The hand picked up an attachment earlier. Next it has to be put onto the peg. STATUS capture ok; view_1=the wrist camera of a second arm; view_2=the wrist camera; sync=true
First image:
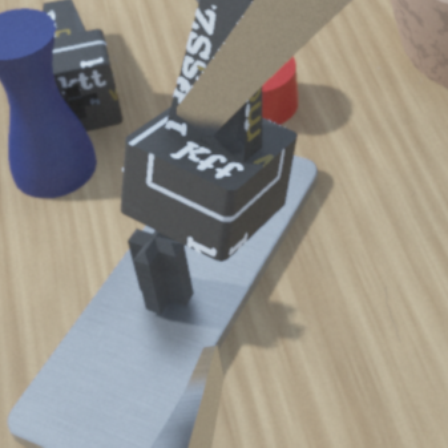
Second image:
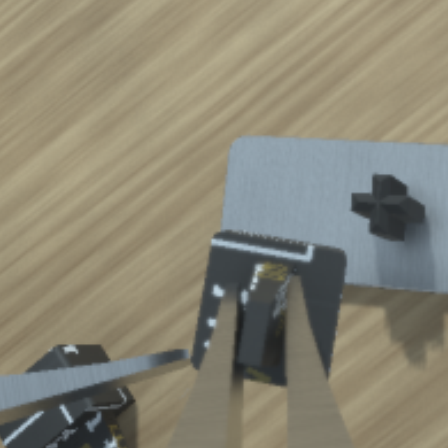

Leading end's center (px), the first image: (204, 207)
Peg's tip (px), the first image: (154, 237)
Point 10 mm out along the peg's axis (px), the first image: (148, 210)
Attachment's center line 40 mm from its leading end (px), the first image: (226, 38)
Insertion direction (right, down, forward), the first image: [0.02, 0.74, 0.67]
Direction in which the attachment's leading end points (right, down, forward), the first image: [-0.17, 0.85, 0.50]
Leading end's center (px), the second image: (274, 302)
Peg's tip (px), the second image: (378, 202)
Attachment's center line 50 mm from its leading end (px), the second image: (255, 331)
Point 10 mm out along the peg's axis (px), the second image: (368, 197)
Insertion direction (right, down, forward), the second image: [0.31, 0.27, 0.91]
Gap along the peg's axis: 33.9 mm
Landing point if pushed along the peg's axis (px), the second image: (319, 308)
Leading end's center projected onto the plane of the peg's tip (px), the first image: (221, 305)
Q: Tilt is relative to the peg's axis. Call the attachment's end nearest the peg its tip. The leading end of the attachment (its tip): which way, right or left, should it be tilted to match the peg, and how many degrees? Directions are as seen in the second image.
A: Right, 14°
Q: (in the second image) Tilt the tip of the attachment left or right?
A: Right
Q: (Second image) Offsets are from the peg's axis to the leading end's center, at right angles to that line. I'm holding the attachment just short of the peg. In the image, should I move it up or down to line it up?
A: up
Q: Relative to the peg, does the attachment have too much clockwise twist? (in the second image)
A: Yes.
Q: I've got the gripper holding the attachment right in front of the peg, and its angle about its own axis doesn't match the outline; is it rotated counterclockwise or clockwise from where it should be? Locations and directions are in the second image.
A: It's rotated 5° clockwise from where it should be.
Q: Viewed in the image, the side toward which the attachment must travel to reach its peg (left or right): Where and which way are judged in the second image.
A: Right
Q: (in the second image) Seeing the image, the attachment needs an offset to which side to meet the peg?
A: The right
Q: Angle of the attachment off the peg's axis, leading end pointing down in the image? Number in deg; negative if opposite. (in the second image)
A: -7
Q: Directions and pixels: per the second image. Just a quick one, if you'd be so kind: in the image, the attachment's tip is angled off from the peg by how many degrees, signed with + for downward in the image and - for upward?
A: -7°
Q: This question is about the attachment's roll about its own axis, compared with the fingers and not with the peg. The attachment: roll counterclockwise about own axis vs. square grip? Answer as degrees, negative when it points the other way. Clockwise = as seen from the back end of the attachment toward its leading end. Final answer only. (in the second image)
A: -16
